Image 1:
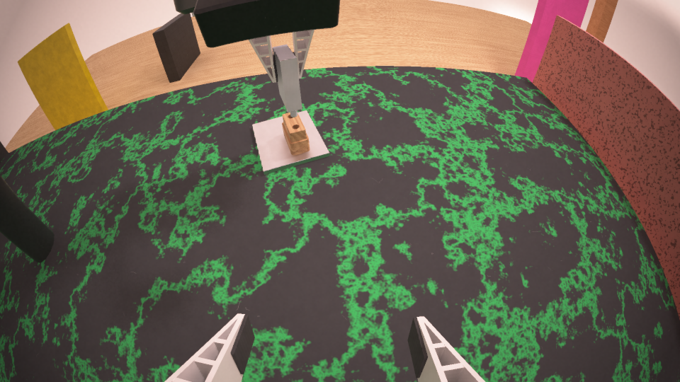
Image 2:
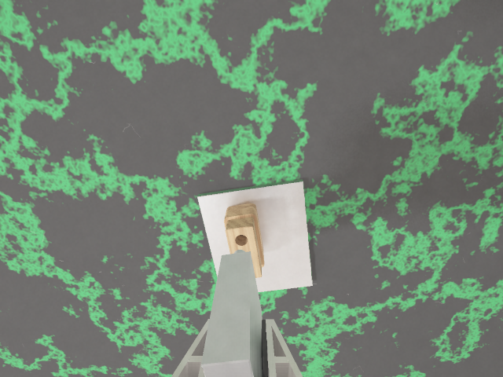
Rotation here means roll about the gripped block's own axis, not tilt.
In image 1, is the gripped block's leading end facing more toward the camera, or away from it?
away

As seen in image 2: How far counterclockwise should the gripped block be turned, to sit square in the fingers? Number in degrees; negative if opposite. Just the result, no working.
-9
